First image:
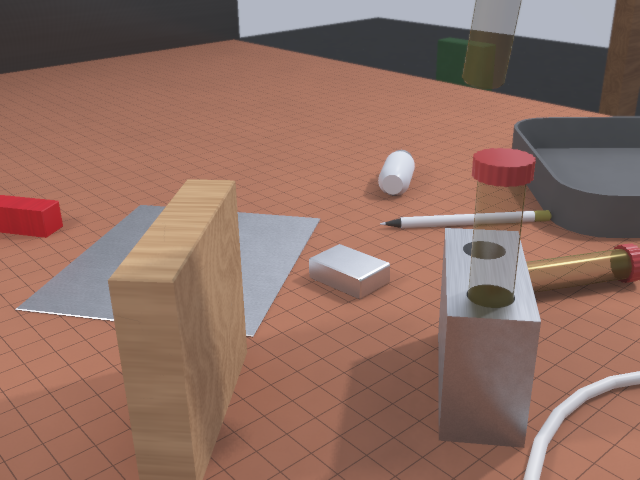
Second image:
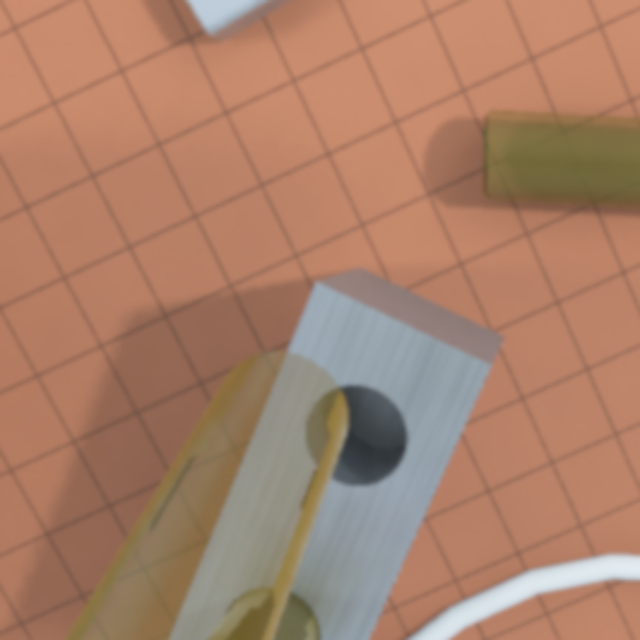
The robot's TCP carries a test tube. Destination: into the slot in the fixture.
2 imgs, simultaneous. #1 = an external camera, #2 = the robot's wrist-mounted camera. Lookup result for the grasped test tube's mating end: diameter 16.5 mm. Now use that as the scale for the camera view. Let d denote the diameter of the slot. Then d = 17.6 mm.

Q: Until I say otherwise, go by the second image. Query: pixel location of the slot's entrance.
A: [356, 436]
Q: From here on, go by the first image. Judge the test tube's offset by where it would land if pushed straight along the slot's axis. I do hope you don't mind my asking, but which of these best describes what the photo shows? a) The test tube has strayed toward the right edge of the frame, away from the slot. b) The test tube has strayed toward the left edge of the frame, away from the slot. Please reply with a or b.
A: b
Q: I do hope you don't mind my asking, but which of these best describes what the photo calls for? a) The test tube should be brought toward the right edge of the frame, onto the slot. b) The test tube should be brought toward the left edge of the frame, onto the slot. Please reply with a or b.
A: a
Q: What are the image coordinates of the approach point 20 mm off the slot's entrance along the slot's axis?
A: [488, 205]
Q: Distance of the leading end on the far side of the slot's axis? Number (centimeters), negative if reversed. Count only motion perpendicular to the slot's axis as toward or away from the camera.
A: 1.17
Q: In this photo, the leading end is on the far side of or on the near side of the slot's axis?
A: Far side
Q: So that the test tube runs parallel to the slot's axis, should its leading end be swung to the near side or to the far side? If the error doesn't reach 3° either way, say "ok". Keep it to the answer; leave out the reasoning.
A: Near side
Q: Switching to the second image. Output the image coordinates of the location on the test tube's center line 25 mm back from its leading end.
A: [249, 484]
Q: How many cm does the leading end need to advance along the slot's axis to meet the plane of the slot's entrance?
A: 6.78 cm
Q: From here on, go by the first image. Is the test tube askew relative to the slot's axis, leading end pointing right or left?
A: Left
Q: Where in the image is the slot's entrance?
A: [484, 250]
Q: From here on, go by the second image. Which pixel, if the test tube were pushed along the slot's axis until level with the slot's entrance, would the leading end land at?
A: [355, 358]
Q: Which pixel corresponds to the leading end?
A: [284, 411]
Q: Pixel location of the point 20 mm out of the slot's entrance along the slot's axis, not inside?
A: [339, 454]
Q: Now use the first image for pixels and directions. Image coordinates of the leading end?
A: [482, 81]
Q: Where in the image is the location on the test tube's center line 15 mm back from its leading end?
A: [490, 44]
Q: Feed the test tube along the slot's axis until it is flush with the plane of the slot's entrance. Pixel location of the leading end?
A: [470, 237]
